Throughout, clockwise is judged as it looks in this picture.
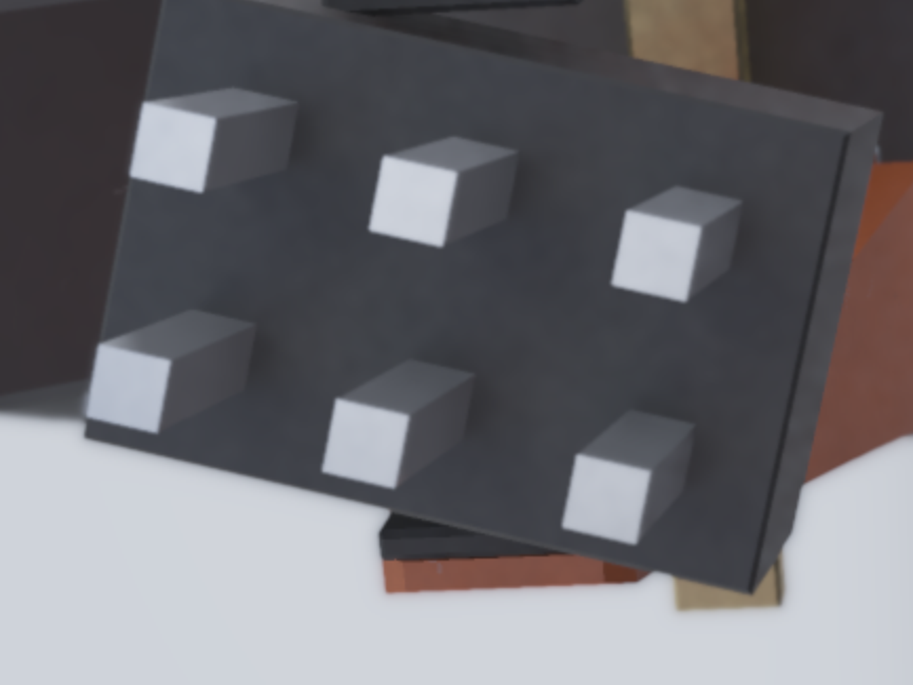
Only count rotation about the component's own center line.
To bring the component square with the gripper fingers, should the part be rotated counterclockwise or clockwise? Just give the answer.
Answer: counterclockwise
